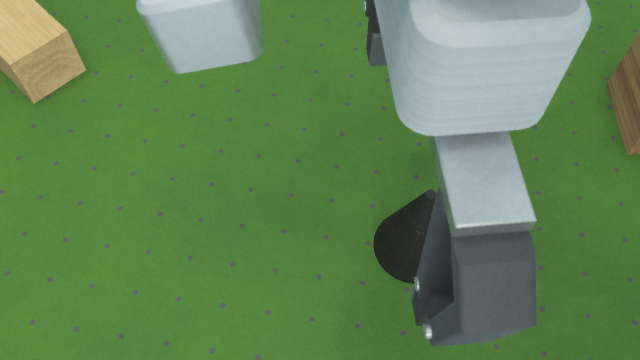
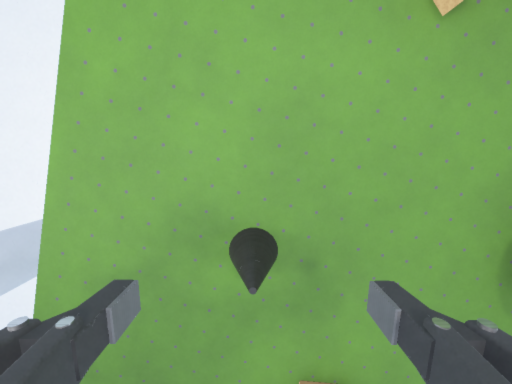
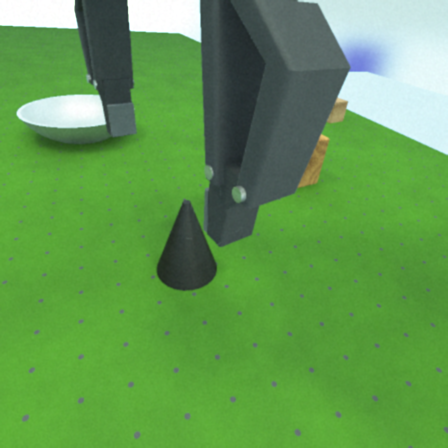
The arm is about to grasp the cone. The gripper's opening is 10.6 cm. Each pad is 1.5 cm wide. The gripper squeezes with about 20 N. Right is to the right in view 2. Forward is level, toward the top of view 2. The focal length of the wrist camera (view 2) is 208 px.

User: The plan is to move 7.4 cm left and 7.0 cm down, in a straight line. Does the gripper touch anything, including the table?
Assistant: Yes.

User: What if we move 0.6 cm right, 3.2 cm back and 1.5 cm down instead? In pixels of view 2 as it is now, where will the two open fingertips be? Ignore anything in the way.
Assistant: [170, 329] and [358, 329]

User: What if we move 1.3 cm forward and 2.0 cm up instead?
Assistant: [106, 299] and [400, 300]
